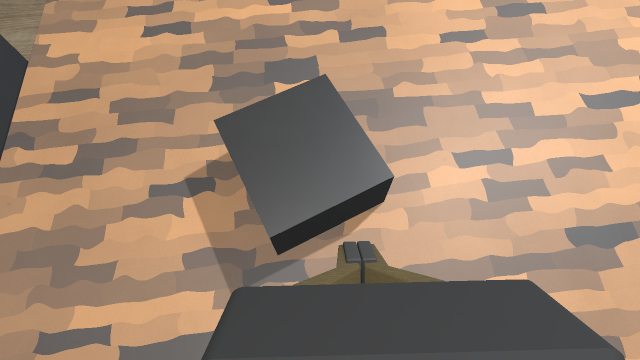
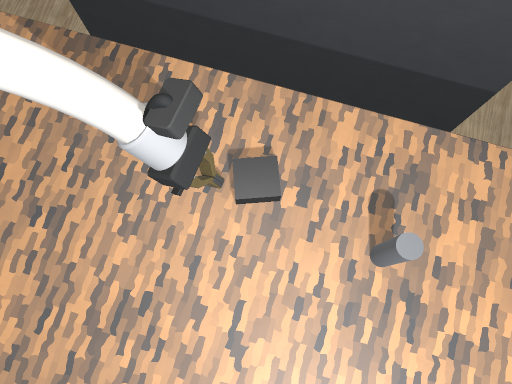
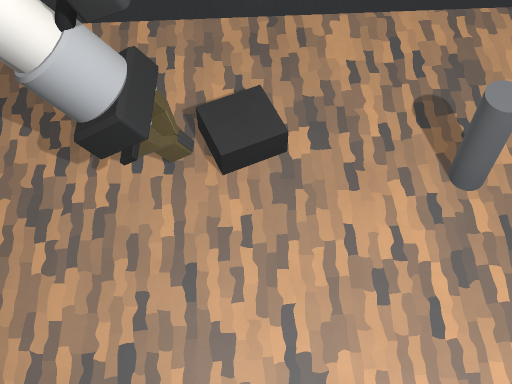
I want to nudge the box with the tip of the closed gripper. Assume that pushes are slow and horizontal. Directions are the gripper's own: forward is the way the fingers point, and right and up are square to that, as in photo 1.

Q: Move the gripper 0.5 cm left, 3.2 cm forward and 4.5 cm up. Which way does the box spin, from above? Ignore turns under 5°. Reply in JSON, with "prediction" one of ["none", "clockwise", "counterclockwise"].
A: {"prediction": "counterclockwise"}
